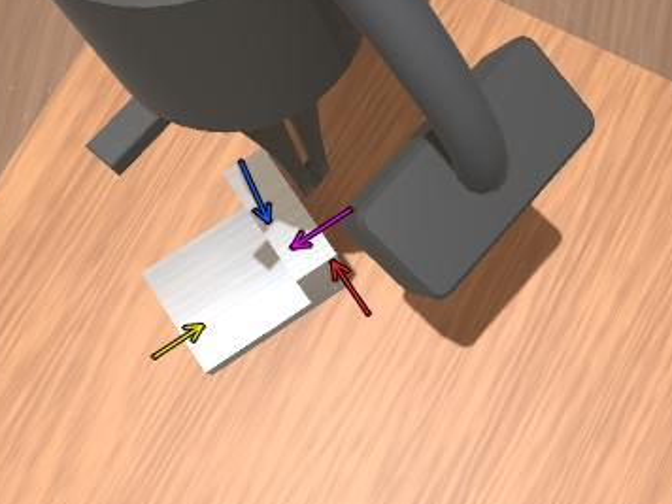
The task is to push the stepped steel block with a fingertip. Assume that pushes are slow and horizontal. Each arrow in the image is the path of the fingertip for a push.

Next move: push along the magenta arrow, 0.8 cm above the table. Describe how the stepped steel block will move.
It slides along with almost no turn.
